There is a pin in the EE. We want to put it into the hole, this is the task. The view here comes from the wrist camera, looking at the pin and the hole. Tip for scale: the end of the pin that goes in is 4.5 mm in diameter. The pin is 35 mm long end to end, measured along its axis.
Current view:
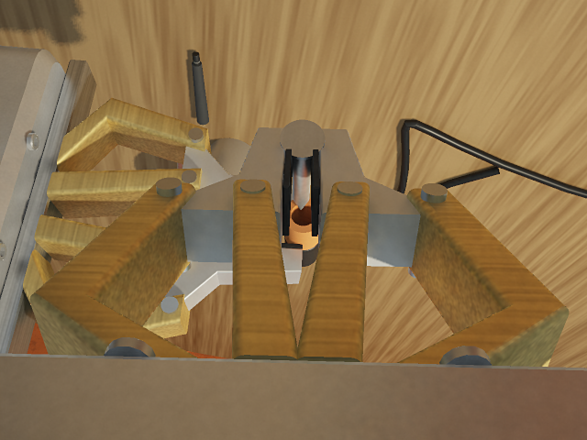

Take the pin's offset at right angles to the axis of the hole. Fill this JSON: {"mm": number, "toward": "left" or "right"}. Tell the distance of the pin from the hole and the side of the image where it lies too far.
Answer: {"mm": 0.7, "toward": "left"}
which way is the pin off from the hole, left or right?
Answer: left
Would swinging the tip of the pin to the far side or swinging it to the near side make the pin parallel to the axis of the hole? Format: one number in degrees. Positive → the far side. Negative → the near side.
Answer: 0
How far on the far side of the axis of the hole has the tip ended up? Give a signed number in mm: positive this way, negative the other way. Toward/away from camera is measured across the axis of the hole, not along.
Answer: 1.8
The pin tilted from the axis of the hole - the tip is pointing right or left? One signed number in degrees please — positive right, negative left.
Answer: 0
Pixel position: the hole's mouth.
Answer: [303, 214]
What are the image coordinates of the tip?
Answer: [300, 208]
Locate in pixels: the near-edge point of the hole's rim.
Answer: [302, 225]
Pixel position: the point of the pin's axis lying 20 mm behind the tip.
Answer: [301, 172]
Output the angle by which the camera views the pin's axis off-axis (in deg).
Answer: 27
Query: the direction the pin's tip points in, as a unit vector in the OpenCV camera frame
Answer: [0.00, 0.42, 0.91]
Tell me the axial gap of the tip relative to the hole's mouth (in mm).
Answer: 0.2
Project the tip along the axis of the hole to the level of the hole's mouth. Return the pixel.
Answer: [300, 208]
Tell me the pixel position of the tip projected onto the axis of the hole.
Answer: [303, 214]
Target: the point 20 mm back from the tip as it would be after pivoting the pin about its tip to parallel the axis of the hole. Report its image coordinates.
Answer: [301, 172]
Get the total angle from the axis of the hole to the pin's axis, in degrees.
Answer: 0
